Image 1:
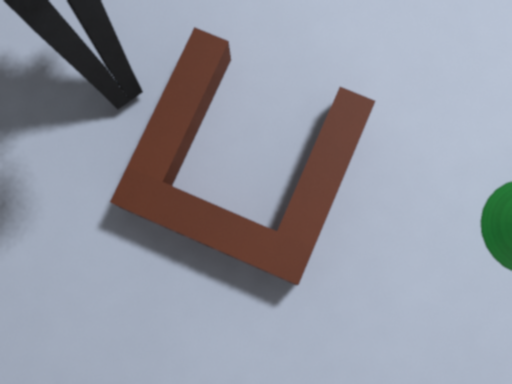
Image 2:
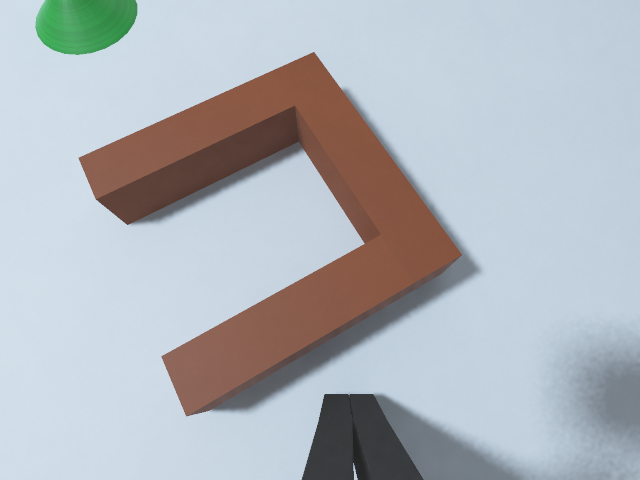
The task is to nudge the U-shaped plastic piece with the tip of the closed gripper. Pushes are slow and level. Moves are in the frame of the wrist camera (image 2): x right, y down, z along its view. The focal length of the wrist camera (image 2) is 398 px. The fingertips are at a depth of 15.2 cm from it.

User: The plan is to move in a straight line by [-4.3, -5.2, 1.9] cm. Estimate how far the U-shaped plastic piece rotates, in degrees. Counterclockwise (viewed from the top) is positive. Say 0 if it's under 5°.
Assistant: -22
